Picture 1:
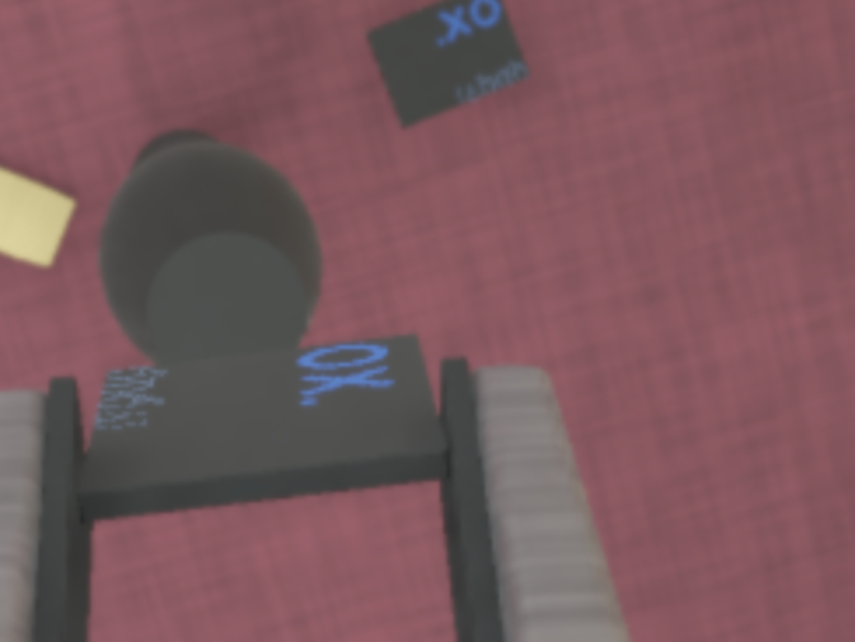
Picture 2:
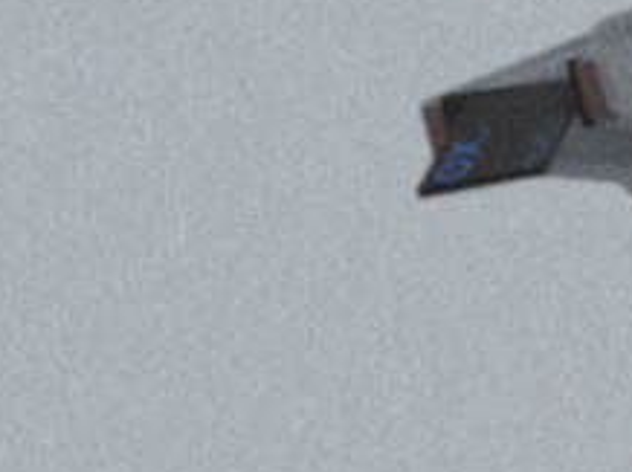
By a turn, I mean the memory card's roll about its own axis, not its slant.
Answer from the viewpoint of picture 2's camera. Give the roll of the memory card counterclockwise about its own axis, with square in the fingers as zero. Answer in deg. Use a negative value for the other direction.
-4

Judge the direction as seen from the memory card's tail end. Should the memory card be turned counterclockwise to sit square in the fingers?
no

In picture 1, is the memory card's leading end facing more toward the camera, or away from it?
away

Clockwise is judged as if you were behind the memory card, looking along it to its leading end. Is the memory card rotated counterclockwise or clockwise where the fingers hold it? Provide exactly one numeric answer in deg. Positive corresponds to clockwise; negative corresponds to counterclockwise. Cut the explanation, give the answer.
-4
